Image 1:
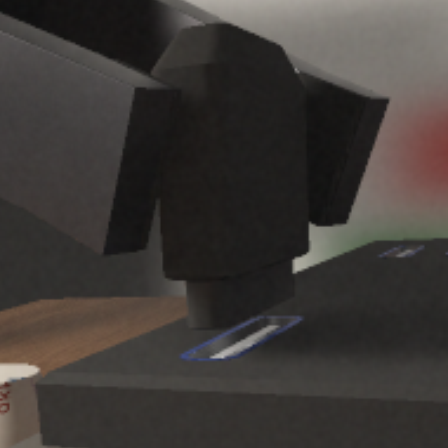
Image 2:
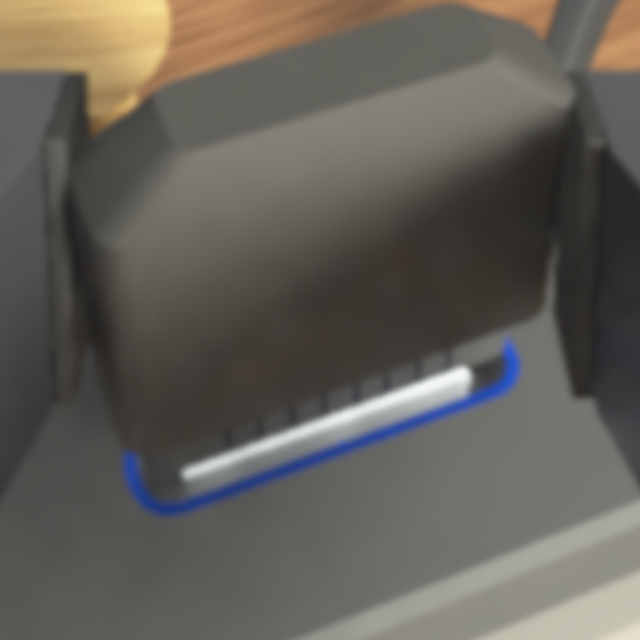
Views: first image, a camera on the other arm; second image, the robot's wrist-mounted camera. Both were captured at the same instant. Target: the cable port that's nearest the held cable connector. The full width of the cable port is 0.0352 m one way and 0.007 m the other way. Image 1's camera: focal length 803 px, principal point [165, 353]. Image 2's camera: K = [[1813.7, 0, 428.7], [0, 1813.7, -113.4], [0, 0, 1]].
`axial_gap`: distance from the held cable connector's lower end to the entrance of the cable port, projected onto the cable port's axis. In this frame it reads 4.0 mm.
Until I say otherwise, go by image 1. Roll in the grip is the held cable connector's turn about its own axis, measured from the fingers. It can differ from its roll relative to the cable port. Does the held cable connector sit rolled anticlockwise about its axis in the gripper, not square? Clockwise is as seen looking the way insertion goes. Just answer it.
Yes

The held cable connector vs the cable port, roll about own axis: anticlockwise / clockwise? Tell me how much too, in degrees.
0 deg
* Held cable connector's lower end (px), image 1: [246, 310]
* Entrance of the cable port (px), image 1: [247, 335]
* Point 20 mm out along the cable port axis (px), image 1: [241, 207]
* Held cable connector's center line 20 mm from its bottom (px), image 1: [240, 181]
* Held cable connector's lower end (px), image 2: [326, 386]
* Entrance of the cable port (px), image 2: [327, 411]
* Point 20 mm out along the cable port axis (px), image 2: [328, 276]
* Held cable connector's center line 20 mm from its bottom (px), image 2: [327, 245]
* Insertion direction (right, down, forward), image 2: [-0.04, 0.75, 0.66]
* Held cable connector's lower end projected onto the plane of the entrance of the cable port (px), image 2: [326, 411]
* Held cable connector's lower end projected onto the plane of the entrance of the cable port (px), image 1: [248, 335]
